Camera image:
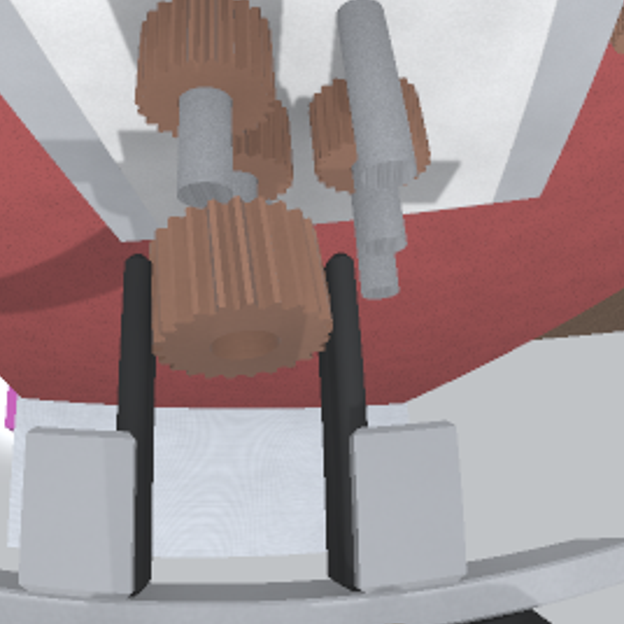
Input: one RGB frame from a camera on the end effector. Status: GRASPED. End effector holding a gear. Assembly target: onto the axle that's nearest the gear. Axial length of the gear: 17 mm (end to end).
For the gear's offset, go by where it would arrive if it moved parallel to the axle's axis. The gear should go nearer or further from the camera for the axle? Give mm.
Further, 3.7 mm.

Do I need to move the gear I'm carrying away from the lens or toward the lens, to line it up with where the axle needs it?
I need to move it away from the lens.

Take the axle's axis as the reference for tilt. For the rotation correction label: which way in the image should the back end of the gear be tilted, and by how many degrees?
Left, 5°

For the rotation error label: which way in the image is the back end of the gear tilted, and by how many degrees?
Right, 5°

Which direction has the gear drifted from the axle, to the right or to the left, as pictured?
It has drifted to the right.

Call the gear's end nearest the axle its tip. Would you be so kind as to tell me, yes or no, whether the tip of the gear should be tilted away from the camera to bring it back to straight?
No

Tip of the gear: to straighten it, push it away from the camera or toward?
Toward

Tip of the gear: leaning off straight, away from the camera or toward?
Away
